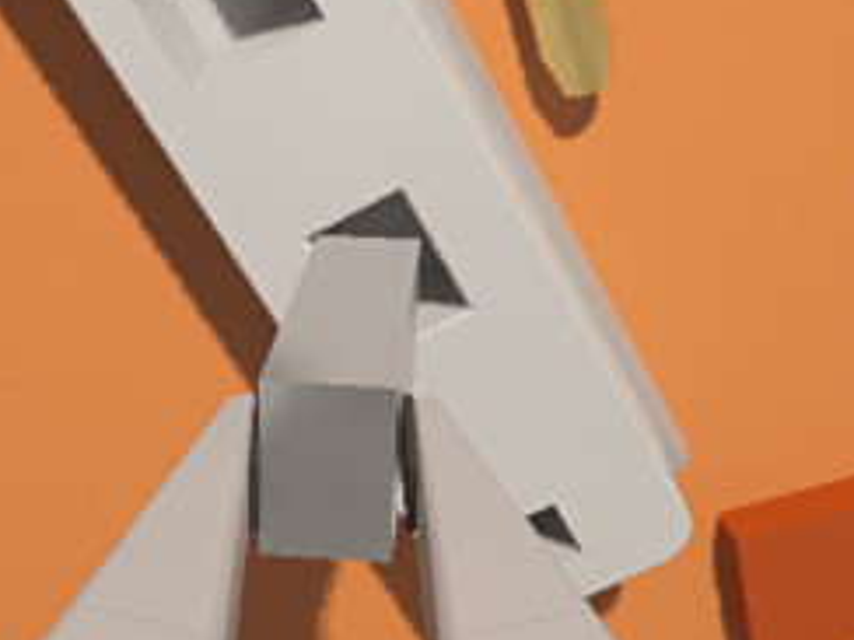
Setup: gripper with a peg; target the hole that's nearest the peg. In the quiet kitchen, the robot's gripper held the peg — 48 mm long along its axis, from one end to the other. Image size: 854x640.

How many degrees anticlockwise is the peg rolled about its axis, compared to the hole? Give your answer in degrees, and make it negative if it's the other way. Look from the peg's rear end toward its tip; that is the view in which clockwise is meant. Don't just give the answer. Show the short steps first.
Across its tip, its midline runs from x=316, y=304 to x=417, y=309
Matched to the hole, that would run from x=323, y=328 to x=411, y=285
So it's rolled about 30° clockwise
So: -30
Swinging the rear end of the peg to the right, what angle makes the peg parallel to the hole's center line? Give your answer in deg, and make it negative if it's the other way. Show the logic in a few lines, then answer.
Tip at x=366, y=306
30 mm back along its center line: x=344, y=399
If it were straight, that would be at x=366, y=417
The difference has a component of 21.9 px to the left
At about 8.79 px/mm, that's 21.9 / 8.79 = 2.5 mm
Its rear end leans asin(2.5 / 30) = 5° that way, so its tip points to the right
So: 5
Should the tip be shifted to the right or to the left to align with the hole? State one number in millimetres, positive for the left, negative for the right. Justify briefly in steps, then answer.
Tip at x=366, y=306, hole at x=389, y=276
Gap along the axis ≈ 14.6 mm
Pushed straight in, it lands at x=366, y=264
Its miss has a component of 22.4 px to the left
Scale that way ≈ 6.85 px/mm
Offset = 22.4 / 6.85 = 3.3 mm
So: -3.3
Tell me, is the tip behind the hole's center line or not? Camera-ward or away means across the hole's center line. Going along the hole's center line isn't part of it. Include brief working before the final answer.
Tip at x=366, y=306, hole at x=389, y=276
Gap along the axis ≈ 14.6 mm
Pushed straight in, it lands at x=366, y=264
Its miss has a component of 11.6 px toward the viewer
Scale that way ≈ 6.29 px/mm
Offset = 11.6 / 6.29 = 1.8 mm
So: No
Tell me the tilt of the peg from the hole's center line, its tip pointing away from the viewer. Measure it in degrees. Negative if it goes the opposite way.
4
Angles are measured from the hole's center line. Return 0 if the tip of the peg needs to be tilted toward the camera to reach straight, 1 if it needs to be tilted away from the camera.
0
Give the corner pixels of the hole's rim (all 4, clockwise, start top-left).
x=307, y=240, x=400, y=191, x=470, y=310, x=378, y=356
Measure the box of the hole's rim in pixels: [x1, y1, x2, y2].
[307, 191, 470, 356]
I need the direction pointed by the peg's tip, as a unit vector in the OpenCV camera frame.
[0.09, -0.32, 0.94]
